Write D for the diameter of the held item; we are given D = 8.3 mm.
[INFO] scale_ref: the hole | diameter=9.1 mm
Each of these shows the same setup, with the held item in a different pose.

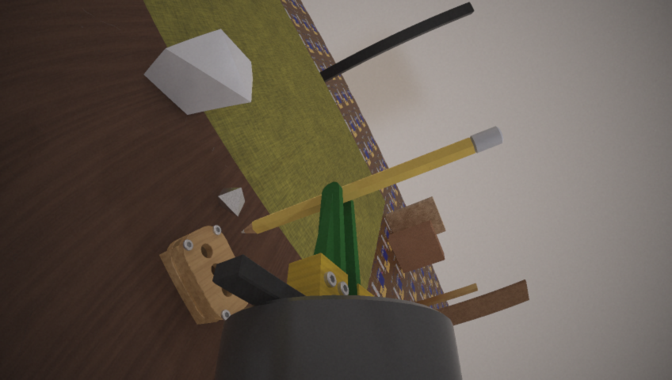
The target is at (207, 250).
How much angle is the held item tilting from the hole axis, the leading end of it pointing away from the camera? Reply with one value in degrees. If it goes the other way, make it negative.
-1.4
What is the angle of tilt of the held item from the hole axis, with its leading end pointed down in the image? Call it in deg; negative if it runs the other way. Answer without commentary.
-1.6

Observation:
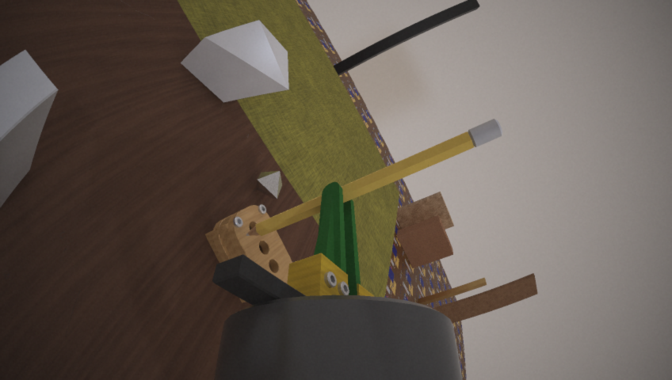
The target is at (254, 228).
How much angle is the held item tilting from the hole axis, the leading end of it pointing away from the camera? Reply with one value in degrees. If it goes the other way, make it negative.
0.0
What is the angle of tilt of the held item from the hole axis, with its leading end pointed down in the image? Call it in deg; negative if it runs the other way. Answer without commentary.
0.0

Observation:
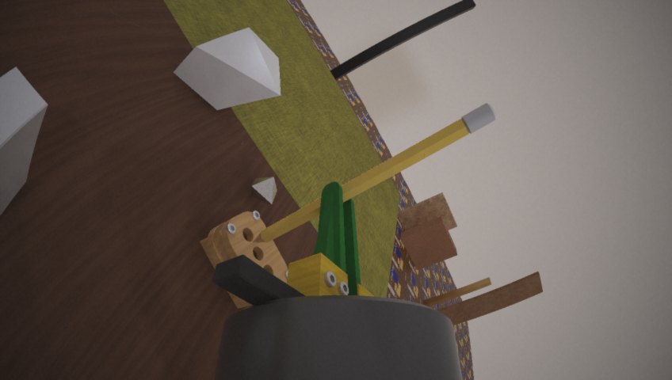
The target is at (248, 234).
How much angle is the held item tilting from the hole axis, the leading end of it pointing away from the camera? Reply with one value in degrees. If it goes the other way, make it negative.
1.6
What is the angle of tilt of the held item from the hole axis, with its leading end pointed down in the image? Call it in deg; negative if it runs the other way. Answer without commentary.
3.4

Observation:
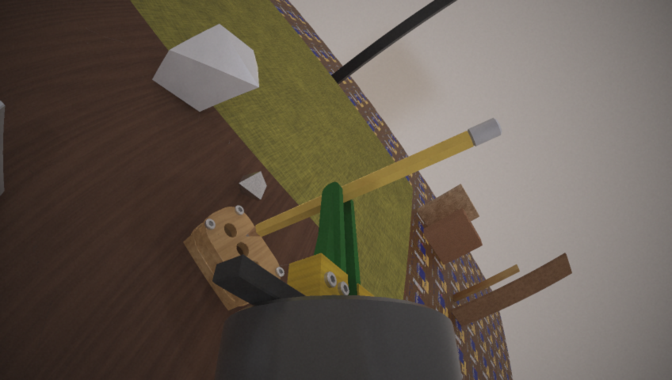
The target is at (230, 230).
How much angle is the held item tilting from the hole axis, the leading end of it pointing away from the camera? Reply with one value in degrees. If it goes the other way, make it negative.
-2.5
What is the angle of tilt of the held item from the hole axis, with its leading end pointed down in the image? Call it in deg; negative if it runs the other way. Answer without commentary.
-8.5

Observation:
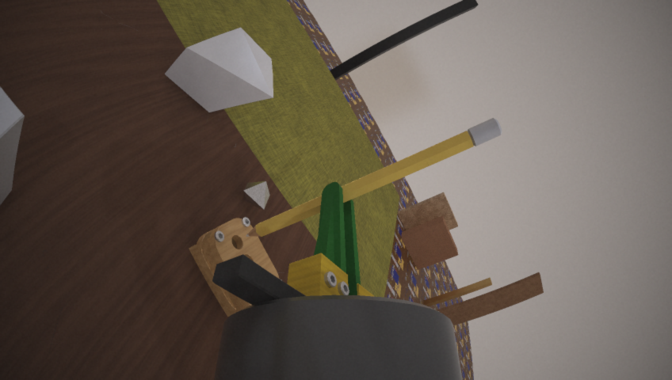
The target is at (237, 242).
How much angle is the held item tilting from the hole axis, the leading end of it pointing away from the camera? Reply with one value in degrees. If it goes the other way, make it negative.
-1.0
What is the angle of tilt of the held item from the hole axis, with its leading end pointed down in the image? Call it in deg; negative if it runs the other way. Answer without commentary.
-1.1
